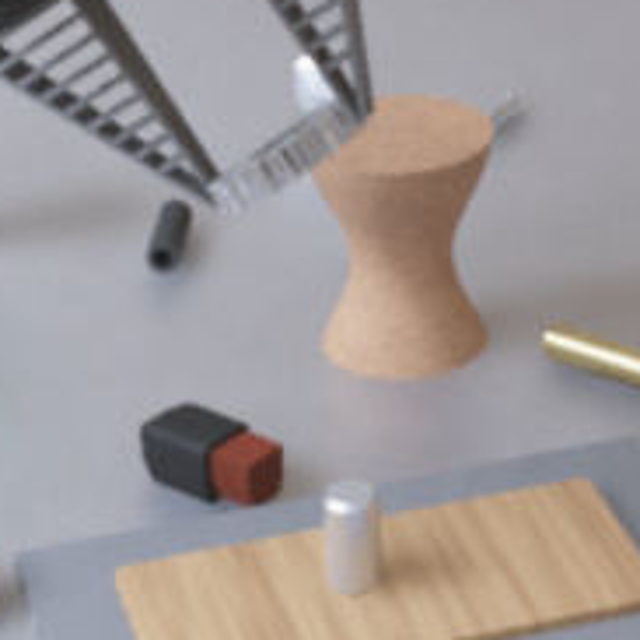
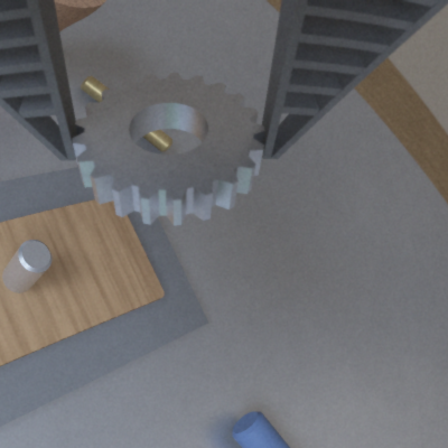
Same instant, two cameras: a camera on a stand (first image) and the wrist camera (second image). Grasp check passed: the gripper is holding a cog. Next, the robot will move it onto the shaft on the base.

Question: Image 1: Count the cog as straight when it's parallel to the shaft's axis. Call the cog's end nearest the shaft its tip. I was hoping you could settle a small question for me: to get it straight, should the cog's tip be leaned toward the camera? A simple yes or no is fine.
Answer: No
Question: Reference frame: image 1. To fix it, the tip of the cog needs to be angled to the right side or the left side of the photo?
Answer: It needs to be angled to the left side.
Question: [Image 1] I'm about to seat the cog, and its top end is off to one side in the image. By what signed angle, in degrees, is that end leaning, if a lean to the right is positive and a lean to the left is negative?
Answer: -31°
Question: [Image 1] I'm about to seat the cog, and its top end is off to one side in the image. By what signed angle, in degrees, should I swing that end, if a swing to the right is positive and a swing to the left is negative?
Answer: 31°
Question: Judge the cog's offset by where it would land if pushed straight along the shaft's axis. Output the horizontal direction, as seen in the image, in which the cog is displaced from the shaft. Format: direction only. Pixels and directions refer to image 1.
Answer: left
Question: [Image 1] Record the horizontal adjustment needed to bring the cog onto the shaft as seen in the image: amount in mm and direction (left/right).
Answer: 7.5 mm right
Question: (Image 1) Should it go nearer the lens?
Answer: No
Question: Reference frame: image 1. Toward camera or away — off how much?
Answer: 16.8 mm toward the camera.
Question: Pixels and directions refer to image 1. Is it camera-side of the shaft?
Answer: Yes.
